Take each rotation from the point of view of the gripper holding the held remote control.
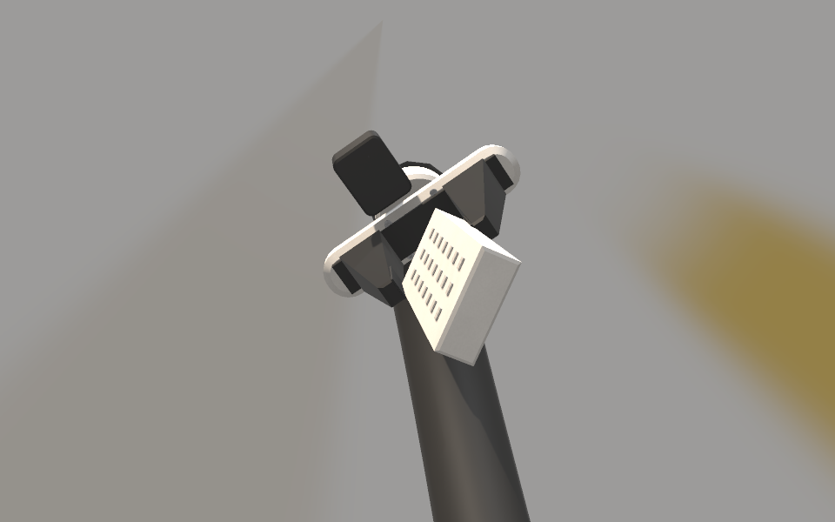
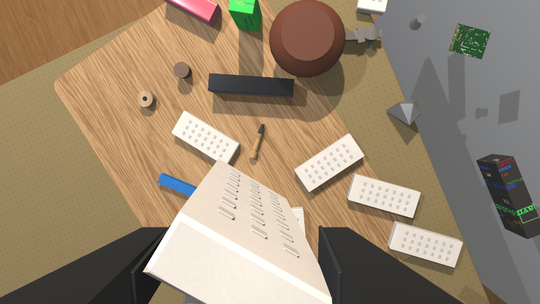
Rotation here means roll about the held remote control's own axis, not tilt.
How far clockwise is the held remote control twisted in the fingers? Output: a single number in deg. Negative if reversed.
32
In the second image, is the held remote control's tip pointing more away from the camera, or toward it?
away
